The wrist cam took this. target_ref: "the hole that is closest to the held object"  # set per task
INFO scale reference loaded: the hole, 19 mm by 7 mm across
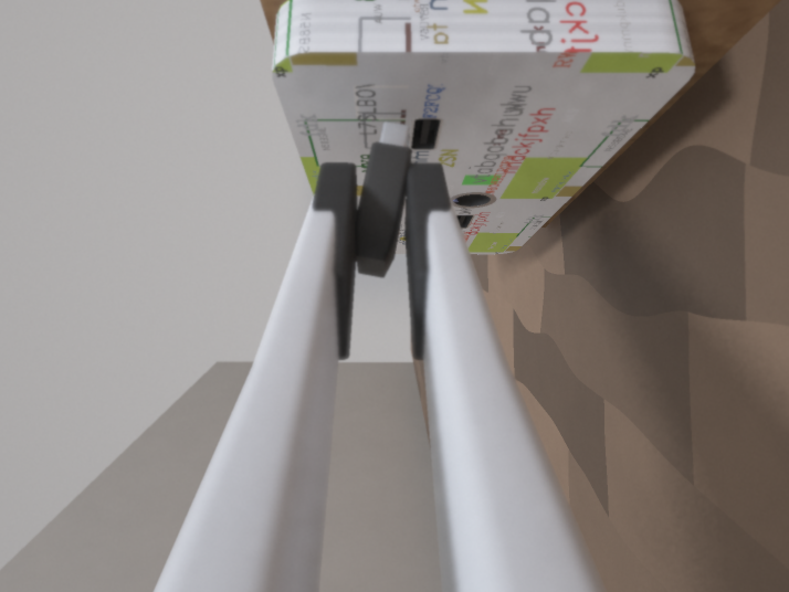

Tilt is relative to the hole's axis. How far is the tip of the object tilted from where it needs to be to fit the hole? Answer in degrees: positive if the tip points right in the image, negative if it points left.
+10°
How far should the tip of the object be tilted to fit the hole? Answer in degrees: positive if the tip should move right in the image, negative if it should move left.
-10°
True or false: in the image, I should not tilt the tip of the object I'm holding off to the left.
False
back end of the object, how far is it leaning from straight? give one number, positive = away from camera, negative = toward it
-4°
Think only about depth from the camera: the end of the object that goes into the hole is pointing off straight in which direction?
Away from the camera
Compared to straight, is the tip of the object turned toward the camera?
No
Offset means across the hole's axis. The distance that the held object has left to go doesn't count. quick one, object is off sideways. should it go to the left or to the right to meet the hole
to the right
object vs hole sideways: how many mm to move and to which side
7.8 mm, right
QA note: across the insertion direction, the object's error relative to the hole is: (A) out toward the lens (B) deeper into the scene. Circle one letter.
A
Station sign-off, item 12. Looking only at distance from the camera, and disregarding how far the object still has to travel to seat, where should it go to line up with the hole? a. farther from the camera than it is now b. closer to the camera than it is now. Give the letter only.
a
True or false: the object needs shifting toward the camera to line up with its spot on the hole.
False
